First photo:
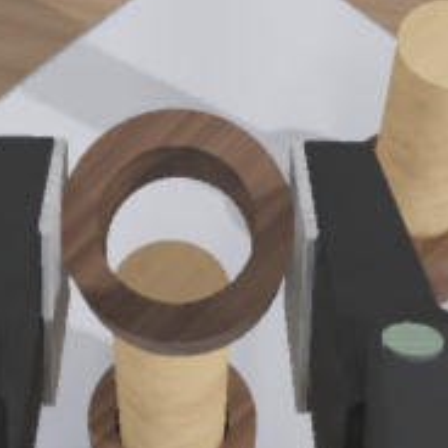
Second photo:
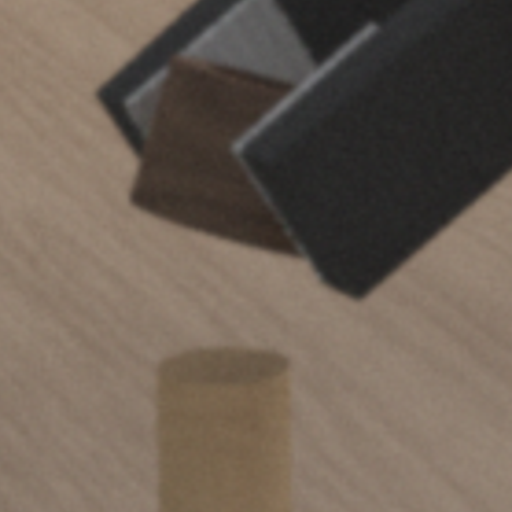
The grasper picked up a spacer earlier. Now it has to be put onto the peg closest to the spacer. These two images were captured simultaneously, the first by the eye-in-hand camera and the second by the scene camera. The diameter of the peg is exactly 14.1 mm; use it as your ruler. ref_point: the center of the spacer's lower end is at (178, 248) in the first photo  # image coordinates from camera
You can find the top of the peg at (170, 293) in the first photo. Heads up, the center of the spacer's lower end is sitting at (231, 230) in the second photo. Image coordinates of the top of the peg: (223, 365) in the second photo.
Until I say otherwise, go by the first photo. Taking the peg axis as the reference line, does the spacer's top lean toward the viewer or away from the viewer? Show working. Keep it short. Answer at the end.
If it were straight, the spacer would be seen about 29° from end-on
It's seen about 9° from end-on
Its top leans 29 - 9 = 20° toward the viewer, so its leading end points away from the viewer
So: toward

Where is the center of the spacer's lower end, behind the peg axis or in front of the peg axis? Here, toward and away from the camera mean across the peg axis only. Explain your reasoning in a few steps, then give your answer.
The first photo: leading end at (178, 248), peg at (170, 293)
The second photo: leading end at (231, 230), peg at (223, 365)
Let g be the gap along the axis, d the offset away from the first photo's camera, and s the offset to the right in the first photo
s ≈ 0.9 mm
In the first photo it looks 4.7 mm out along the axis: 0.45 g + 0.89 d - 0.01 s = 4.7
In the second photo it looks 14.0 mm out along the axis: 0.96 g - 0.14 d + 0.25 s = 14.0
Solving: g = 14.1 mm, d = -1.8 mm
So: in front

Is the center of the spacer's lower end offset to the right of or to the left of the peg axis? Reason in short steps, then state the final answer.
Leading end at (178, 248), peg at (170, 293)
Gap along the axis ≈ 14.1 mm
Pushed straight on, it lands at (178, 308)
Its miss has a component of 8.3 px to the right
Scale that way ≈ 8.76 px/mm
Offset = 8.3 / 8.76 = 0.9 mm
So: right

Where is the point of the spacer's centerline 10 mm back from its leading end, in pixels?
(177, 233)

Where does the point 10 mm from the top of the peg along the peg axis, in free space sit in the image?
(169, 251)

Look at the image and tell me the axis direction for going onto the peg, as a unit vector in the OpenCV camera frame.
[0.05, 0.58, 0.81]

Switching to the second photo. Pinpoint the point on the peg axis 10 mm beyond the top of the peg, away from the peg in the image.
(221, 273)

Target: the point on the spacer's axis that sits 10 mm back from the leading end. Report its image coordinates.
(259, 139)

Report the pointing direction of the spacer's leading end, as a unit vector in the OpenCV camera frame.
[-0.28, 0.96, -0.05]

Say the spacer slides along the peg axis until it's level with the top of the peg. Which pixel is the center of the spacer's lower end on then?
(234, 360)

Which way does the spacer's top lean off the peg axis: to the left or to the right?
right

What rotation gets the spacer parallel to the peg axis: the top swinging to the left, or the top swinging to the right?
left
